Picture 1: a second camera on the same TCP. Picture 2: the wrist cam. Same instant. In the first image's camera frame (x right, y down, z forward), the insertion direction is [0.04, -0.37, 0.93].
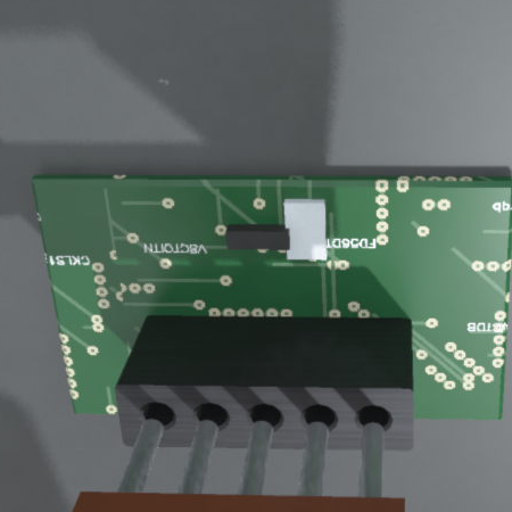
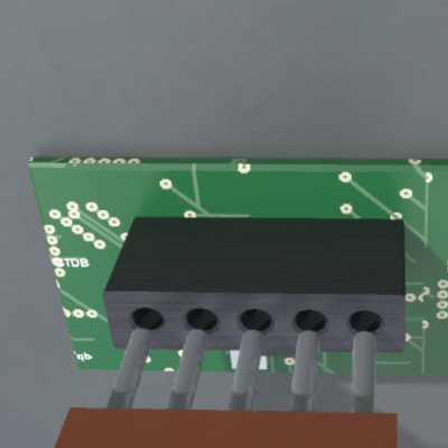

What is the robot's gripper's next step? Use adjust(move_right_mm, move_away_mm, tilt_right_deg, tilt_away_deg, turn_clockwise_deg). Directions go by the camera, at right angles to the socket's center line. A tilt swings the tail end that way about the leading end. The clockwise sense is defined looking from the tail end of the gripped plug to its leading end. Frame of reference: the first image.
adjust(0.1, 0.3, 0, 0, 0)
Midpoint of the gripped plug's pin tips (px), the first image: [262, 429]
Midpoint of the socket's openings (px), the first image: [265, 418]
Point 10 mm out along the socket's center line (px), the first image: [254, 473]
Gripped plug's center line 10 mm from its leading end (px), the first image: [250, 486]
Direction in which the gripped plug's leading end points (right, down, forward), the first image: [0.04, -0.37, 0.93]
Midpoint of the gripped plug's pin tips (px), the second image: [253, 337]
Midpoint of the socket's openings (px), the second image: [255, 322]
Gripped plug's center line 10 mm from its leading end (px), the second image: [242, 398]
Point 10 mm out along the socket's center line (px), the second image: [244, 380]
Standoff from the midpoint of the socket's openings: 2.5 mm
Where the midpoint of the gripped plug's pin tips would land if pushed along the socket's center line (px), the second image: [255, 324]
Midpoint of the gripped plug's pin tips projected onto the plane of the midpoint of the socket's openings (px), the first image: [264, 416]
